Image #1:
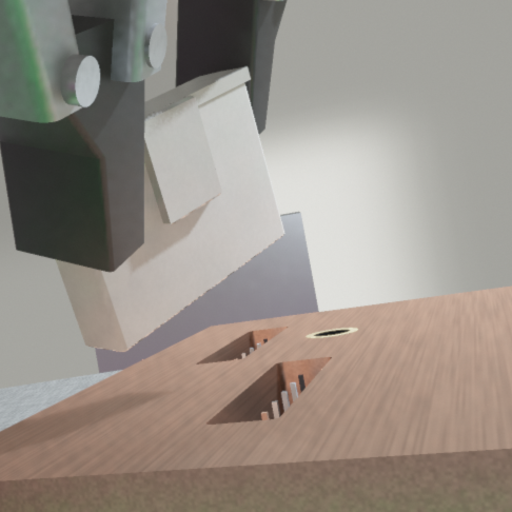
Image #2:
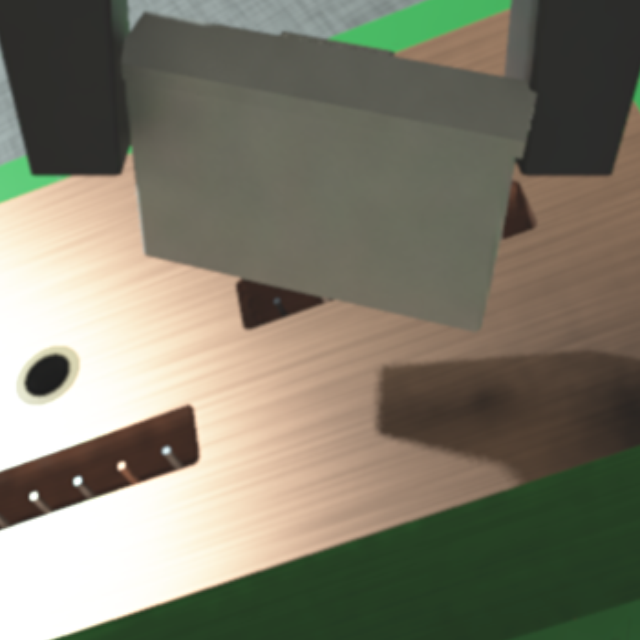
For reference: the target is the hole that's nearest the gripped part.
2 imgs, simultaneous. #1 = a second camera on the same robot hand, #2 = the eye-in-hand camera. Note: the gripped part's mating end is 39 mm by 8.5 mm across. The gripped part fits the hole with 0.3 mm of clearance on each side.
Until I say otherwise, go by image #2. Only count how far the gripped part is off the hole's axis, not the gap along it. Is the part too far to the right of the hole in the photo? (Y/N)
N
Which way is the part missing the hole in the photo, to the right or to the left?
It's missing it to the left.
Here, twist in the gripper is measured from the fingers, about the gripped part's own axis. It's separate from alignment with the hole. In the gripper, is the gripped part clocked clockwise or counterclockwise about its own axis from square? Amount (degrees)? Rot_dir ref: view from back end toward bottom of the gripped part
Clockwise, 17 degrees
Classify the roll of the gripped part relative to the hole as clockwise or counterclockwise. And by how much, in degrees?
Clockwise, 26 degrees
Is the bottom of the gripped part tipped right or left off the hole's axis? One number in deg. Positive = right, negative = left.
-19
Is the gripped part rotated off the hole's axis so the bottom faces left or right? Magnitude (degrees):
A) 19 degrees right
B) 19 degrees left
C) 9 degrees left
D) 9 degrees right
B
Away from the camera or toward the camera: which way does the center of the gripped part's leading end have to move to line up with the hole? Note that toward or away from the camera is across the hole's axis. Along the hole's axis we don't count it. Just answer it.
Away
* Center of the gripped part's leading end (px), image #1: (192, 286)
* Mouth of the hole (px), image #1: (277, 385)
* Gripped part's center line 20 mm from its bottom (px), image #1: (154, 162)
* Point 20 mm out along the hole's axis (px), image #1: (251, 243)
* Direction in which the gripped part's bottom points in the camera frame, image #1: [0.29, 0.91, 0.28]
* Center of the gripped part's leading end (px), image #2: (315, 267)
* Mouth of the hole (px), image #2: (381, 255)
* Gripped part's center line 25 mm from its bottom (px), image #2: (321, 94)
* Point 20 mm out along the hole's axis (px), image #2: (335, 149)
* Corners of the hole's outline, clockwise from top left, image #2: (234, 281), (517, 178), (540, 227), (243, 332)
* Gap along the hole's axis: 15.0 mm
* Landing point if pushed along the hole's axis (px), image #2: (353, 342)
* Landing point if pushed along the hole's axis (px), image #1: (210, 384)
